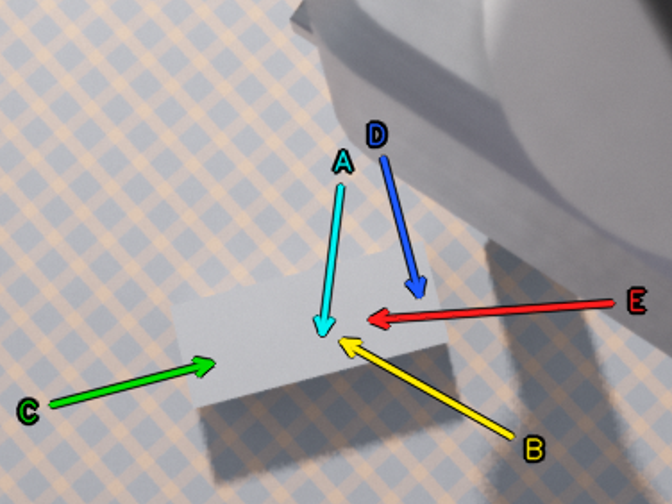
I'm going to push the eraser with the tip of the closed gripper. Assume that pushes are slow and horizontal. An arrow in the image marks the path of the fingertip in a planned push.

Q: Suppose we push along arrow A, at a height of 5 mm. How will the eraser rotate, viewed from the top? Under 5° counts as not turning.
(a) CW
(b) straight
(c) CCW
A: a
